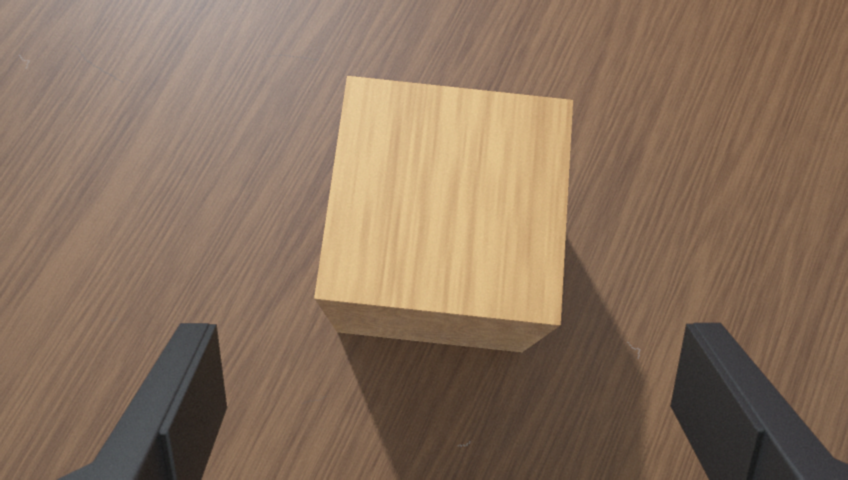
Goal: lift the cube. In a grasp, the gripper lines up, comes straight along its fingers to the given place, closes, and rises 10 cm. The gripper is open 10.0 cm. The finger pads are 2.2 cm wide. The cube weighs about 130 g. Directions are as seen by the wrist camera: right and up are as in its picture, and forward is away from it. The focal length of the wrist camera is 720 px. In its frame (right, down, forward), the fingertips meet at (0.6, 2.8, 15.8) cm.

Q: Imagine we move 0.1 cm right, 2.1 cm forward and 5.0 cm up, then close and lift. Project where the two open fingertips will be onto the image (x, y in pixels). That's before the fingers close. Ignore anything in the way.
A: (248, 147) and (650, 149)

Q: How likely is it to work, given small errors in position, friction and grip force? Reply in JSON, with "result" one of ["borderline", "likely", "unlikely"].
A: {"result": "unlikely"}

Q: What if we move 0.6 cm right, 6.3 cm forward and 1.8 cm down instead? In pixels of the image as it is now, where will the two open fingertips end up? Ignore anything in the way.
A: (298, 390) and (624, 389)

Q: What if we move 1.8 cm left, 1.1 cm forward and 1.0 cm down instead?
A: (159, 400) and (584, 399)

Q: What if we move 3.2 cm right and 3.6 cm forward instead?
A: (378, 343) and (748, 342)

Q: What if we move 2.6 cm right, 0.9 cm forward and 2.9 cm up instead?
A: (345, 234) and (774, 235)
